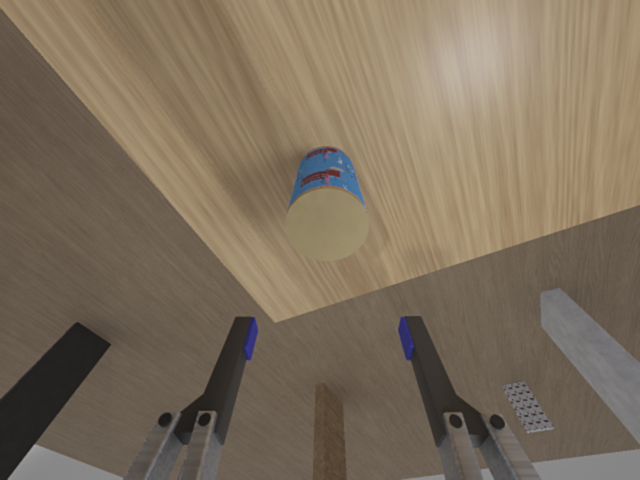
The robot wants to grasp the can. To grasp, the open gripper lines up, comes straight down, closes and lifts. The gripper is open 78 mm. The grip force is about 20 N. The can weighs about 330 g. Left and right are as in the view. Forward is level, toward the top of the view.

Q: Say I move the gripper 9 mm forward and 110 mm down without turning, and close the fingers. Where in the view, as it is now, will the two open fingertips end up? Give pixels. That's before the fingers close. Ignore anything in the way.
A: (281, 215) and (370, 213)

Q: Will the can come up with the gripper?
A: Yes

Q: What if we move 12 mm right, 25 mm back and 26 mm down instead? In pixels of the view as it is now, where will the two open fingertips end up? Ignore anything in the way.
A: (287, 316) and (401, 316)

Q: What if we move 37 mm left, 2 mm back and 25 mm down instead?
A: (208, 292) and (329, 292)
